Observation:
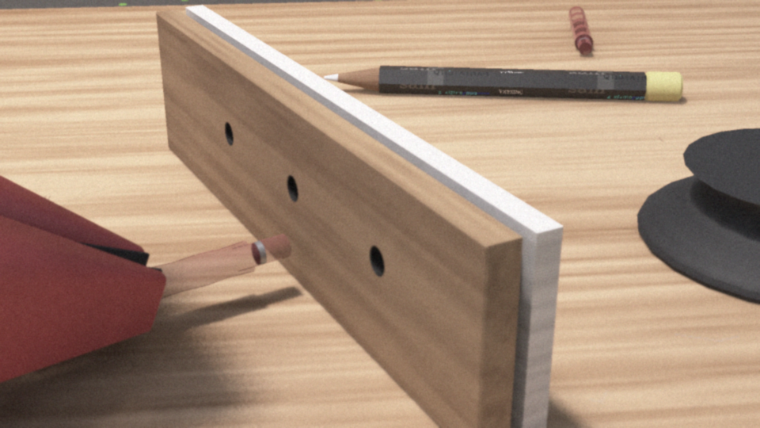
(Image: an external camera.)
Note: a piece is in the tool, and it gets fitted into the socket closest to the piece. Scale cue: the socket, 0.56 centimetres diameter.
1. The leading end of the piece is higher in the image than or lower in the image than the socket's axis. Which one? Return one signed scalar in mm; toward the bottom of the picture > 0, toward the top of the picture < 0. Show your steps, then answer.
Tip at (286, 245), socket at (292, 188)
Gap along the axis ≈ 3.7 mm
Pushed straight in, it lands at (301, 241)
Its miss has a component of 53.8 px toward the bottom of the picture
Scale that way ≈ 4.59 px/mm
Offset = 53.8 / 4.59 = 11.7 mm
=> 11.7
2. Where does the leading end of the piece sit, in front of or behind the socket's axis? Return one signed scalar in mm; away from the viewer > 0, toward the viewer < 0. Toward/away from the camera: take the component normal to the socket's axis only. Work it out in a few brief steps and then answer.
Tip at (286, 245), socket at (292, 188)
Gap along the axis ≈ 3.7 mm
Pushed straight in, it lands at (301, 241)
Its miss has a component of 2.2 px away from the viewer
Scale that way ≈ 1.65 px/mm
Offset = 2.2 / 1.65 = 1.3 mm
=> 1.3
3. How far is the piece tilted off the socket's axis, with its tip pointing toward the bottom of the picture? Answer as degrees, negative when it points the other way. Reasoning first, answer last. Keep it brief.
Tip at (286, 245)
20 mm back along its center line: (199, 270)
If it were straight, that would be at (198, 265)
The difference has a component of 4.9 px toward the bottom of the picture
At about 4.8 px/mm, that's 4.9 / 4.8 = 1.0 mm
Its rear end leans asin(1.0 / 20) = 3° that way, so its tip points toward the top of the picture
=> -3
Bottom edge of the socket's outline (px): (295, 201)
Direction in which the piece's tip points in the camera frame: [0.86, -0.25, 0.44]
